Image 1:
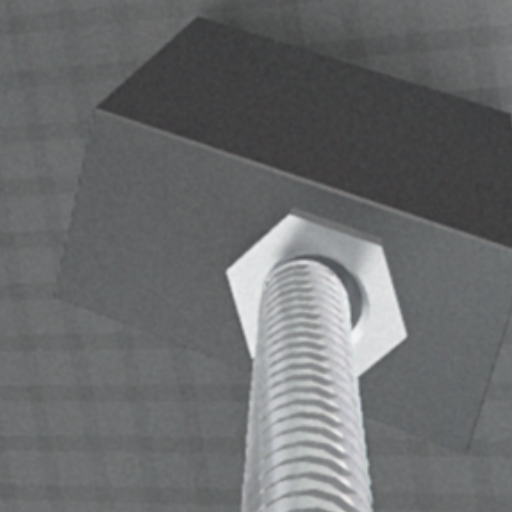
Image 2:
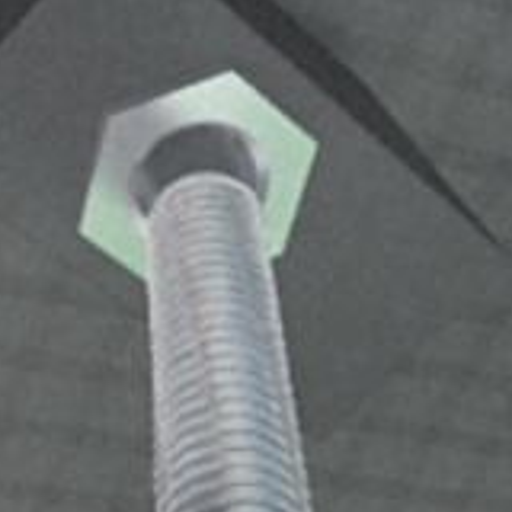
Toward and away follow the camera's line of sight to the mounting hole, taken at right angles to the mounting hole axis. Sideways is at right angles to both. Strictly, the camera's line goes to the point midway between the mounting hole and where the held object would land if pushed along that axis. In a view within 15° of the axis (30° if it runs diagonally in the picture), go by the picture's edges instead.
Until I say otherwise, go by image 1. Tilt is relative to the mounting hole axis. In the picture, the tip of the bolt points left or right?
left

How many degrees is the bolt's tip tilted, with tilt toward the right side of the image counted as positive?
-9°

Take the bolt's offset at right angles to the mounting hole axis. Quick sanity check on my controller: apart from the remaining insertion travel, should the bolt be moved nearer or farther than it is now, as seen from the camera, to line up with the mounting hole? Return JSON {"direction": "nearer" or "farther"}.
{"direction": "farther"}

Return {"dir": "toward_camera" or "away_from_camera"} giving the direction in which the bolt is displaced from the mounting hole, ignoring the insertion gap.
{"dir": "toward_camera"}

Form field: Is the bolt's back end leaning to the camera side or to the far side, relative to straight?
The back end leans 9° to the camera side.

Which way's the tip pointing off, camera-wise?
Away from the camera.

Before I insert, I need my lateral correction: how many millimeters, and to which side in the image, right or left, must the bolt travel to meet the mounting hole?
2 mm, right

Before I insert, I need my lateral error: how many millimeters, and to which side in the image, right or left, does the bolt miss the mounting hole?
2 mm, left

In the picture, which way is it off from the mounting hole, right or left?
left
